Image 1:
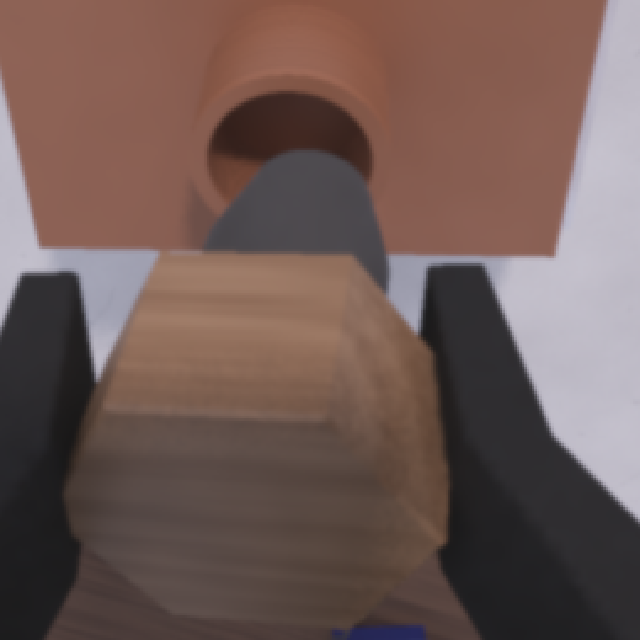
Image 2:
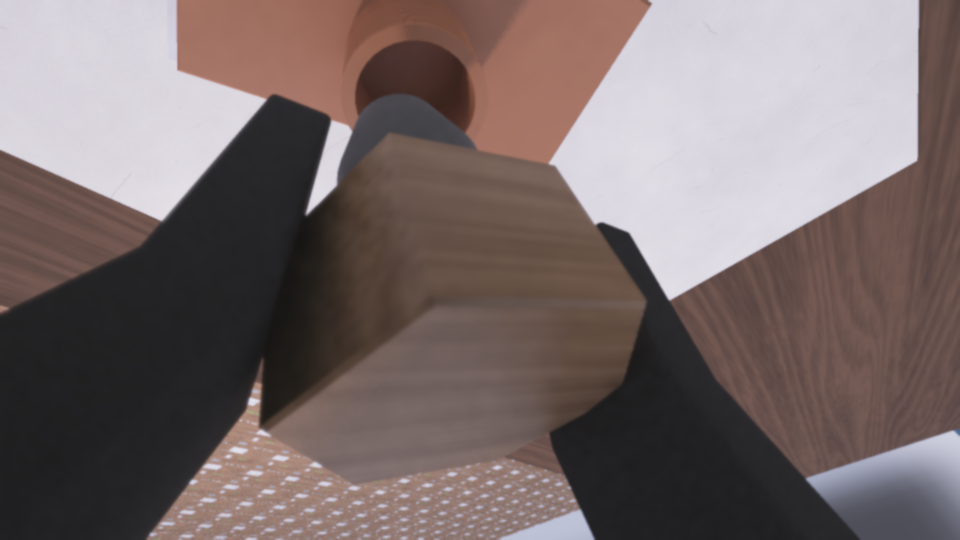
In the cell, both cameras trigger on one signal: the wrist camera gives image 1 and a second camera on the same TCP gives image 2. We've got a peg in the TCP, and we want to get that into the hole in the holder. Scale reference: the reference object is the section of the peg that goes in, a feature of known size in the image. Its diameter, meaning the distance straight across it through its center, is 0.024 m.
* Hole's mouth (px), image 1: (289, 163)
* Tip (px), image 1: (310, 199)
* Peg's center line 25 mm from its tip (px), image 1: (283, 326)
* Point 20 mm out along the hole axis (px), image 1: (282, 250)
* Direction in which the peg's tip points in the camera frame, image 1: [0.16, -0.67, 0.72]
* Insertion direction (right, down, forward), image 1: [0.06, -0.67, 0.74]
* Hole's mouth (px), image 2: (417, 104)
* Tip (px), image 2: (399, 137)
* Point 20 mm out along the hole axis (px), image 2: (425, 157)
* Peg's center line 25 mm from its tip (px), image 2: (424, 225)
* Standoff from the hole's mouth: 12 mm
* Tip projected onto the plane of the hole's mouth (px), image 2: (397, 108)
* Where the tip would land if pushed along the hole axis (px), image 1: (313, 151)
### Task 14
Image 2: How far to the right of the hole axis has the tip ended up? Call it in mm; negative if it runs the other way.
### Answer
-4
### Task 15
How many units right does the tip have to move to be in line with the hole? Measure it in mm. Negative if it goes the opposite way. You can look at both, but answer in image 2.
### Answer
4
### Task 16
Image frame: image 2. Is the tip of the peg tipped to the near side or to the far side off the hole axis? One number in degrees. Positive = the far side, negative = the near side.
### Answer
-2
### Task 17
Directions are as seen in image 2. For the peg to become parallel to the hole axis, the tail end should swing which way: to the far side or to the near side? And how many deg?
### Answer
2° to the near side
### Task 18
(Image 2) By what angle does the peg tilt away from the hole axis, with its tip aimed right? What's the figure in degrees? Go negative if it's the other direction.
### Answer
-6
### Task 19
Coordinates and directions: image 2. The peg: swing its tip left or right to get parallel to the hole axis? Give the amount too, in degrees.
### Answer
6° right
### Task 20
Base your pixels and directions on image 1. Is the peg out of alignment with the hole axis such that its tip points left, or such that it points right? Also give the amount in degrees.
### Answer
6° right
